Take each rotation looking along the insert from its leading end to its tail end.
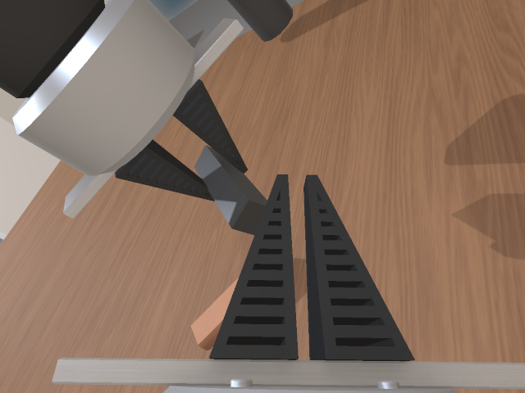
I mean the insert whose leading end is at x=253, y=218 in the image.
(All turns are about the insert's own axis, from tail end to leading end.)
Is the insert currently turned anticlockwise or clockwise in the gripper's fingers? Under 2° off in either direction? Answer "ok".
anticlockwise
